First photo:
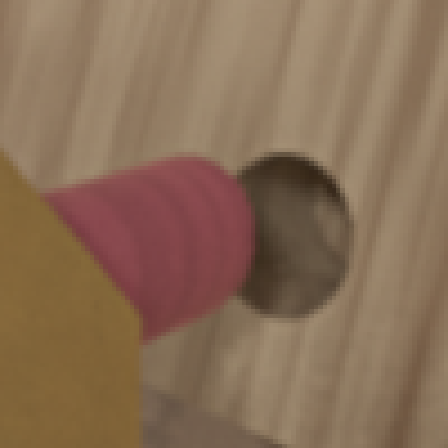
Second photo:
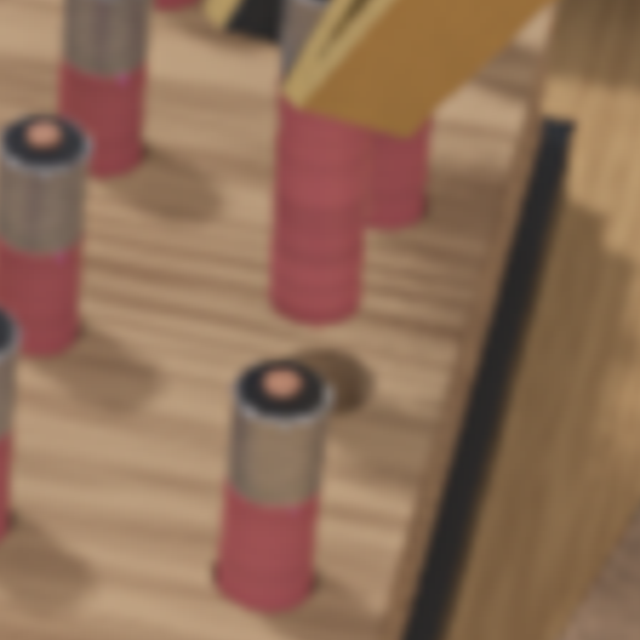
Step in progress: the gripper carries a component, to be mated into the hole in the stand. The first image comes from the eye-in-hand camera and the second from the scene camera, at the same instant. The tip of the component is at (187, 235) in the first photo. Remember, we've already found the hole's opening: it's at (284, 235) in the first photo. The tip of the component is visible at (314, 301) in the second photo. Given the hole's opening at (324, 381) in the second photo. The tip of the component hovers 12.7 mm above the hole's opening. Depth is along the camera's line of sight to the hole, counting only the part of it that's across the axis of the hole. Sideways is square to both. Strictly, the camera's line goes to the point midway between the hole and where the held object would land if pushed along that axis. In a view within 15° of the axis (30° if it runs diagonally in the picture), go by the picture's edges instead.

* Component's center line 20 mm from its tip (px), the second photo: (322, 156)
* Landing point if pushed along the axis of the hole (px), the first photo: (271, 203)
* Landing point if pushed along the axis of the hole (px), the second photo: (305, 387)
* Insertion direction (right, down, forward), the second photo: [0.00, 0.80, 0.60]

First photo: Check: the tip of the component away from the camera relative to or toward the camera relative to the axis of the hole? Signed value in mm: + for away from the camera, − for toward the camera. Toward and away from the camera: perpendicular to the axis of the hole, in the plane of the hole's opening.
0
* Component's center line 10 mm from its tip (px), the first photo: (117, 261)
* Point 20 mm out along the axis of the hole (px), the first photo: (146, 293)

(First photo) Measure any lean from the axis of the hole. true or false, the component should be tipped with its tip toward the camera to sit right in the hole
true

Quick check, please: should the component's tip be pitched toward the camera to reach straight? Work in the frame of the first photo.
Yes
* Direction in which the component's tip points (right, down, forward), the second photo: [0.02, 0.83, 0.56]
